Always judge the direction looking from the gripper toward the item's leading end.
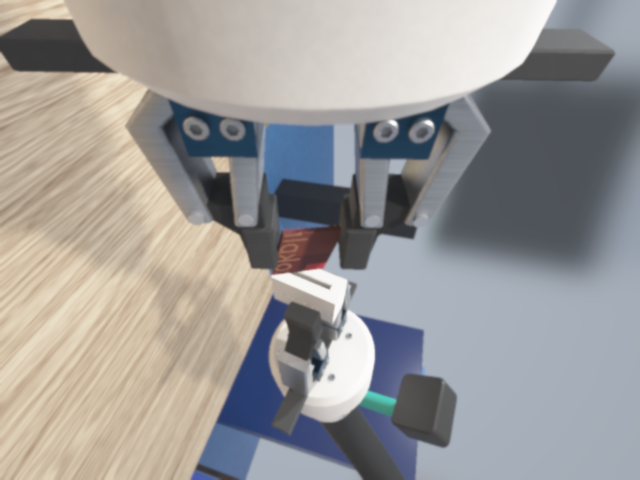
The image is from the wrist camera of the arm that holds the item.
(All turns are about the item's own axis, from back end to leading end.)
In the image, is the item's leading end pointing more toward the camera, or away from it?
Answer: Away
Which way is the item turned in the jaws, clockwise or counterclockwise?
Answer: Counterclockwise
